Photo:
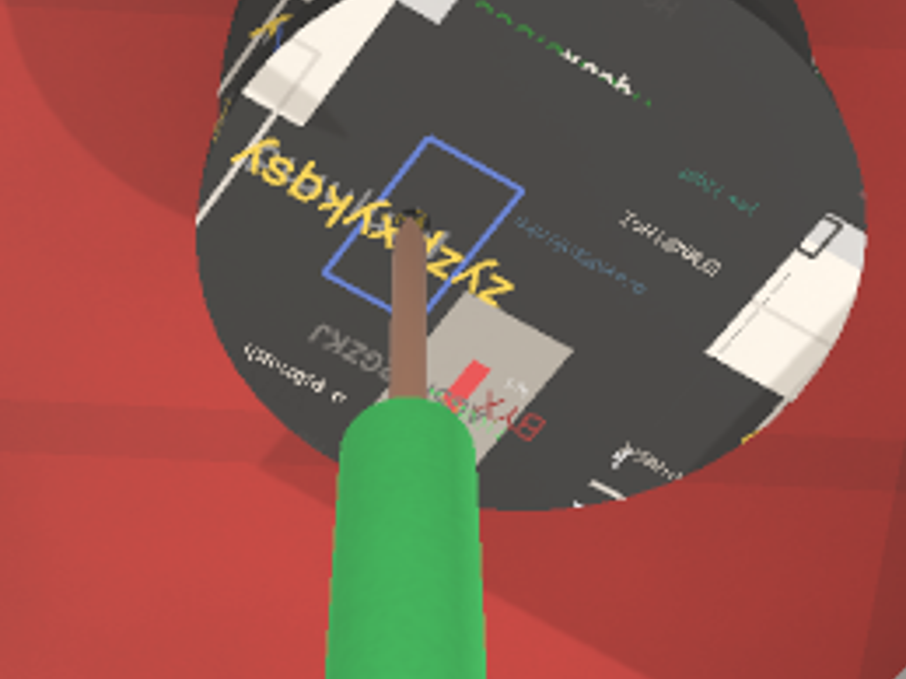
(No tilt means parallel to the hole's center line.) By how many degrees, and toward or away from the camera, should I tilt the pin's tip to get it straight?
7.1 degrees, toward the camera.

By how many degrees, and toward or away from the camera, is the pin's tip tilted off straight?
7.1 degrees, away from the camera.

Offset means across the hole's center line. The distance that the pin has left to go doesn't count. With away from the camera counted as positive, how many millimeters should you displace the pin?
5.4 mm

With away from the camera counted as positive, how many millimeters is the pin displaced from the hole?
-5.4 mm

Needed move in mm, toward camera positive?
-5.4 mm
